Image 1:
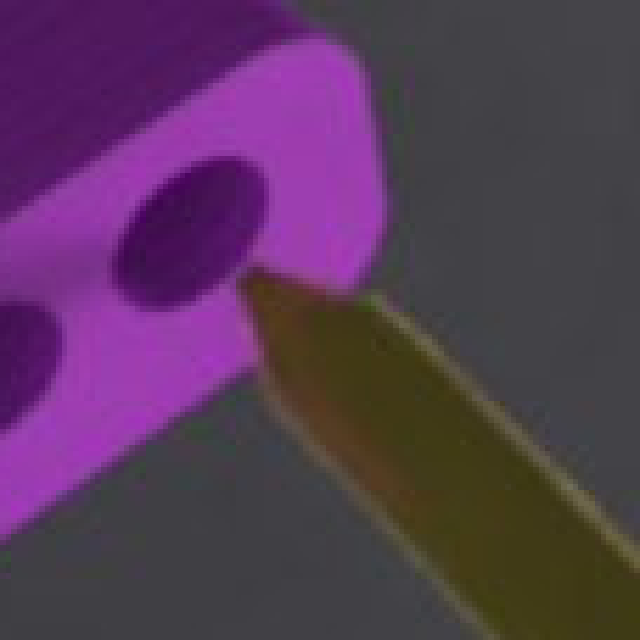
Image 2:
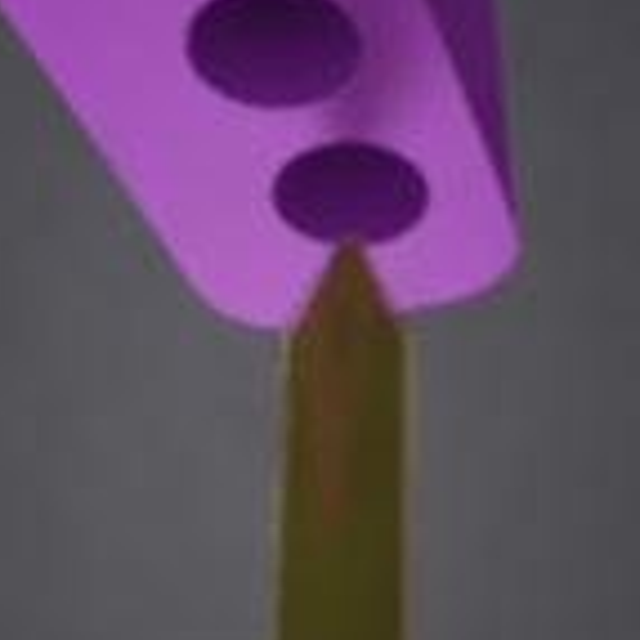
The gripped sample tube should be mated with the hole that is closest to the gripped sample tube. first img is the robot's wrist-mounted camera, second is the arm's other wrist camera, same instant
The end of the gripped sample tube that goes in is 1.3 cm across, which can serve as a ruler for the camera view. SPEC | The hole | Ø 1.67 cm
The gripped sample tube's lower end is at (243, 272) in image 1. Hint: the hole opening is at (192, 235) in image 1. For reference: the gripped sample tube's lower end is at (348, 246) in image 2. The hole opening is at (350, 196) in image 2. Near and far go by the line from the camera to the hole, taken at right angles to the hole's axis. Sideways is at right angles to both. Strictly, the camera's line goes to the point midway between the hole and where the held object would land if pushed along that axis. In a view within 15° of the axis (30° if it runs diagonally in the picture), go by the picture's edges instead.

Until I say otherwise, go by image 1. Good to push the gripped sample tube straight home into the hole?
Yes. It's lined up and straight, so slide it straight in.
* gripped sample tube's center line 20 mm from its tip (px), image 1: (392, 420)
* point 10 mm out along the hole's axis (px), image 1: (262, 304)
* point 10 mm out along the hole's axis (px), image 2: (350, 270)
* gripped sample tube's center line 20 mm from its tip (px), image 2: (346, 406)
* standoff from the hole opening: 5.9 mm
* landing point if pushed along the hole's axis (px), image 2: (349, 203)
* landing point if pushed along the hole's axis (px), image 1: (203, 233)
